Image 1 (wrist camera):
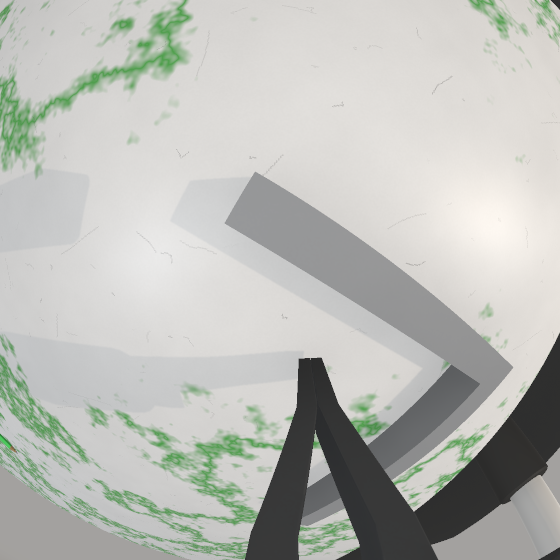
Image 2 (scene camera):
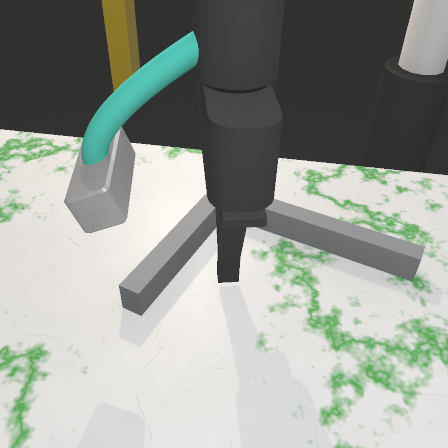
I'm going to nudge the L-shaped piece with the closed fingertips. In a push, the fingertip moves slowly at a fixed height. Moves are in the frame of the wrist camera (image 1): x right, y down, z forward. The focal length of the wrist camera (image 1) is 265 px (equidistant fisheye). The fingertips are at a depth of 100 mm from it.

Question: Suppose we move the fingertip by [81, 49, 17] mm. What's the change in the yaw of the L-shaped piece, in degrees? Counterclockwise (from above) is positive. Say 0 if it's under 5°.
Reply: 0
